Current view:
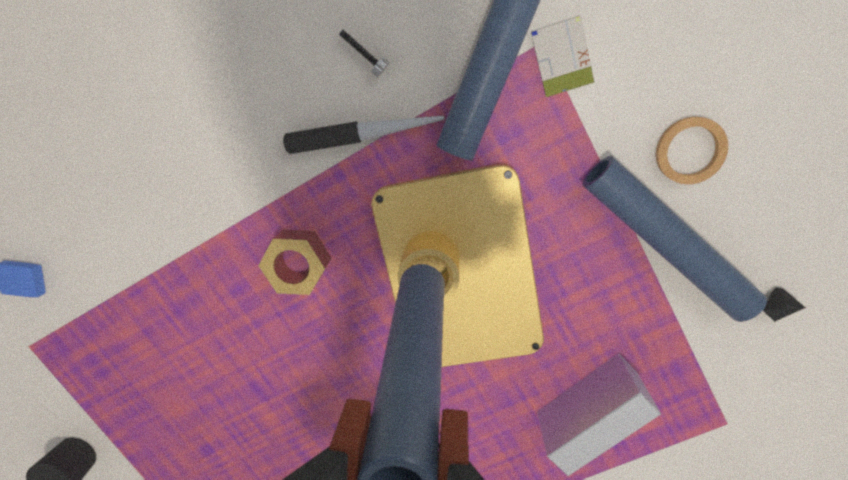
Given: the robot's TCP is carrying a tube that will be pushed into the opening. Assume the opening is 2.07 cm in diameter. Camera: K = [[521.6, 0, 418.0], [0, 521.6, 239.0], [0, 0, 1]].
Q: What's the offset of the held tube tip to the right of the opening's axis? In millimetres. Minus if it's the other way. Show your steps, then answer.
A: Tip at [422, 284], opening at [428, 278]
Gap along the axis ≈ 24.3 mm
Pushed straight in, it lands at [425, 264]
Its miss has a component of 4.9 px left
Scale that way ≈ 2.01 px/mm
Offset = 4.9 / 2.01 = 2.4 mm
Answer: -2.4
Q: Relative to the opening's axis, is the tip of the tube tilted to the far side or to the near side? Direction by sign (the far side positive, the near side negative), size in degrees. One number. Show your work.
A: If it were straight, the tube would be seen about 24° from end-on
It's seen about 27° from end-on
Its back end leans 27 - 24 = 3° to the far side, so its tip points to the near side
Answer: -3
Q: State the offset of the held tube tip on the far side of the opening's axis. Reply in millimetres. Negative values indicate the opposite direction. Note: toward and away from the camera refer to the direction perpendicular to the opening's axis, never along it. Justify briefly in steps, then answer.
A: Tip at [422, 284], opening at [428, 278]
Gap along the axis ≈ 24.3 mm
Pushed straight in, it lands at [425, 264]
Its miss has a component of 12.9 px to the near side
Scale that way ≈ 1.86 px/mm
Offset = 12.9 / 1.86 = 6.9 mm
Answer: -6.9
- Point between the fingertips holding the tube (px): [405, 423]
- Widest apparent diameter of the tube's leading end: 45 px
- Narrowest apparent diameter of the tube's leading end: 40 px
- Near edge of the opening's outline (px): [431, 259]
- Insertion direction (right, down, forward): [0.07, -0.32, 0.94]
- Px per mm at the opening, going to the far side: 1.8
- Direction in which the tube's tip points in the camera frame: [0.06, -0.37, 0.93]
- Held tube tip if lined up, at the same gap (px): [425, 298]
